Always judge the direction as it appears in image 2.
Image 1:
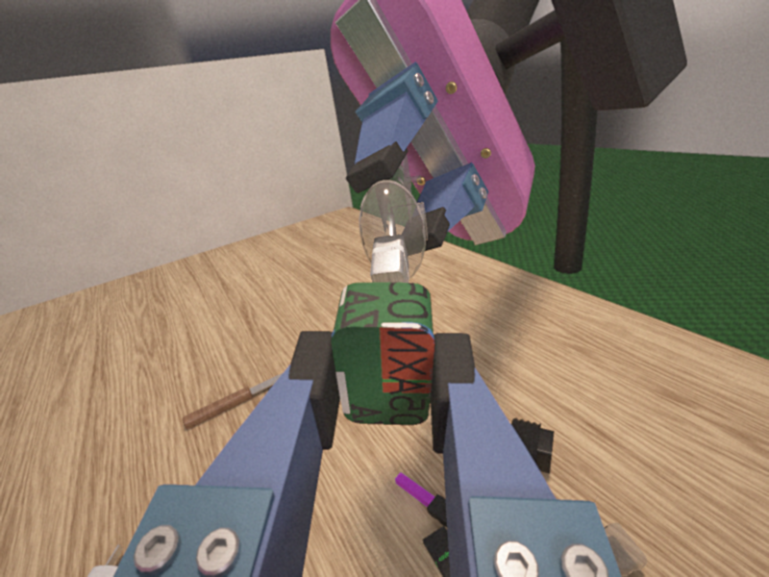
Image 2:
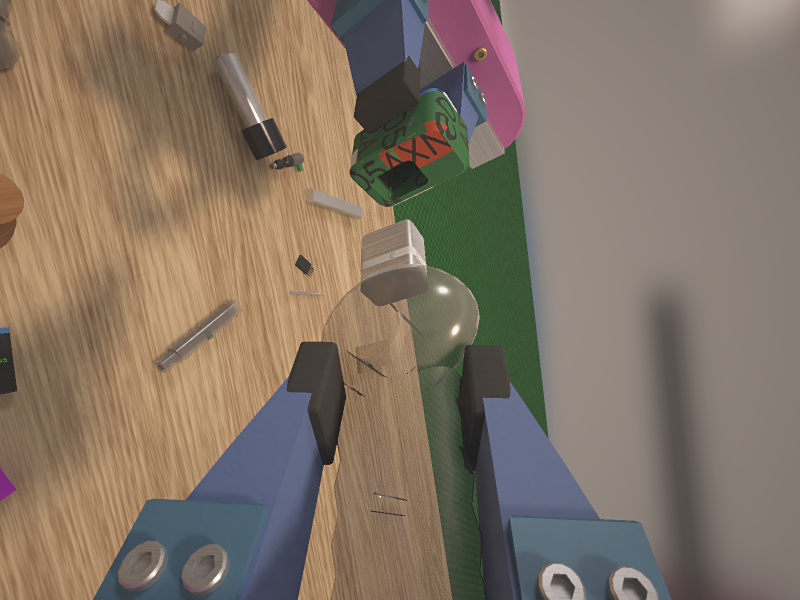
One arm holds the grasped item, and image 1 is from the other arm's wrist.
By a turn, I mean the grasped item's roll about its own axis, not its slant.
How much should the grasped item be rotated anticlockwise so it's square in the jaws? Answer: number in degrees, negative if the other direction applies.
-24

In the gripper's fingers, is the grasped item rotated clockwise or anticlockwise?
Anticlockwise
